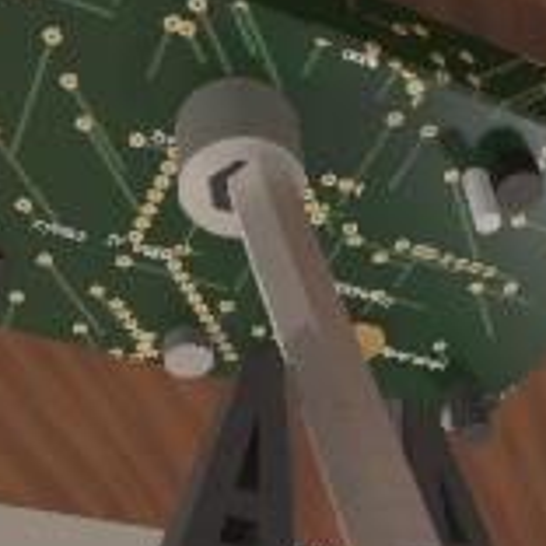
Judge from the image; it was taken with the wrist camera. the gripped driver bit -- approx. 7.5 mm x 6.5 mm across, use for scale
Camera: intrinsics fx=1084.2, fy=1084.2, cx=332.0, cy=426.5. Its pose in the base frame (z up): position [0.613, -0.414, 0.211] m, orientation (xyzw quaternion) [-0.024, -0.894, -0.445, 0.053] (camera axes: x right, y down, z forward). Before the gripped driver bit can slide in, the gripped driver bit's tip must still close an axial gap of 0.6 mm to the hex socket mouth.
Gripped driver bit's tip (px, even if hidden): (258, 184)
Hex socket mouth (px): (242, 189)
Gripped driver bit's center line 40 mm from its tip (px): (368, 482)
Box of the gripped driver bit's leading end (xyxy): [231, 160, 286, 207]
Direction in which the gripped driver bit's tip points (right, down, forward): [-0.27, -0.75, 0.61]
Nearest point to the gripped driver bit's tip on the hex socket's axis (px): (243, 193)
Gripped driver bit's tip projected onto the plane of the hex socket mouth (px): (258, 180)

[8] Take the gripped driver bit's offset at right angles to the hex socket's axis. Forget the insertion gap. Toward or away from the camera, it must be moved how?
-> Away from the camera

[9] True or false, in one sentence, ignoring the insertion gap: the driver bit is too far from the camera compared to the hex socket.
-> False, it is not too far from the camera.

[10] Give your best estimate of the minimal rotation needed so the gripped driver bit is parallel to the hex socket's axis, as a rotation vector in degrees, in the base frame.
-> [-2, 9, 0]

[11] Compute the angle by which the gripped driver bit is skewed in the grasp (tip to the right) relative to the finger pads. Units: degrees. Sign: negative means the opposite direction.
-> -12.4

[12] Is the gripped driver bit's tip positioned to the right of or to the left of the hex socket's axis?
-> Right

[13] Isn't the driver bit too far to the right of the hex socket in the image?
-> Yes

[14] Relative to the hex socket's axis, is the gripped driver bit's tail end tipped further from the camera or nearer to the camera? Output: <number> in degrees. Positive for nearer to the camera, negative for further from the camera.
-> +1.7

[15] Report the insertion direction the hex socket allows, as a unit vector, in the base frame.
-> [0.00, 0.00, -1.00]

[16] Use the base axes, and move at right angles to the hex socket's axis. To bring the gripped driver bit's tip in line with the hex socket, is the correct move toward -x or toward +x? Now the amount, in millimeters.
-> +x, 1.7 mm

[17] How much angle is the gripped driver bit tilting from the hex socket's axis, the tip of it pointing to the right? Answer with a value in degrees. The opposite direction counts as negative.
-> -8.9

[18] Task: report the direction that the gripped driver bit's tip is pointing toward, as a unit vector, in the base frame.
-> [0.15, 0.03, -0.99]
